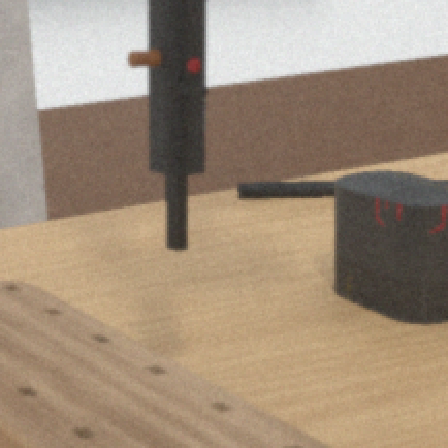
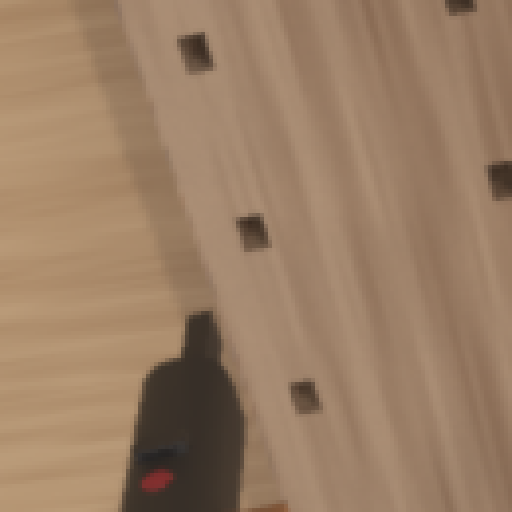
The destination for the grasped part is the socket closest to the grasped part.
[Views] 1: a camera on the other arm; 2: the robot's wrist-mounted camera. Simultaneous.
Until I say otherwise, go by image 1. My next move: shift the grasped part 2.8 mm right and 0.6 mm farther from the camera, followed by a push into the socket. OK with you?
No. That move goes the wrong way. Tilt the grasped part's back end 3° right, pivoting on its tip. Move the grasped part 2.8 mm left and 0.6 mm farther from the camera. Then guide it straight in.
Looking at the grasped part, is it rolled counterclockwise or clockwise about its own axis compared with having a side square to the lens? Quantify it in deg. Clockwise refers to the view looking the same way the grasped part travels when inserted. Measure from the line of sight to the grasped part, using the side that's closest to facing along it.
Unclear from this view: probably between 21° counterclockwise and 68° counterclockwise. A closer look or another angle would help.
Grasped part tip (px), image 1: (176, 248)
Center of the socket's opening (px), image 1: (156, 370)
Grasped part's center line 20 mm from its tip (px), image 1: (176, 138)
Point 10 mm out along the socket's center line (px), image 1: (158, 319)
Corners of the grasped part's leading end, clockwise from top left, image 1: (165, 247), (176, 246), (188, 249), (176, 251)
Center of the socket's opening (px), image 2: (253, 233)
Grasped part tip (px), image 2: (205, 327)
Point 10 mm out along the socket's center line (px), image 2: (244, 275)
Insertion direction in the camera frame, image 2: [0.07, -0.65, 0.76]
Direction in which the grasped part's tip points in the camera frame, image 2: [0.03, -0.66, 0.75]
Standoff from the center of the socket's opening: 23.9 mm
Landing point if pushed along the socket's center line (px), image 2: (230, 220)
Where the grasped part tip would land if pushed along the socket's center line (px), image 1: (170, 371)
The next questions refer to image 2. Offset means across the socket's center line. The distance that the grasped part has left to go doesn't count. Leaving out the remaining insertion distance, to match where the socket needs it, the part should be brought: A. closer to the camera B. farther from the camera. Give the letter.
B
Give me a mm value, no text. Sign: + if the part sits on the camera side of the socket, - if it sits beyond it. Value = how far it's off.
0.9
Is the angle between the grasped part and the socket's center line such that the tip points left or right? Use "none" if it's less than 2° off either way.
Left
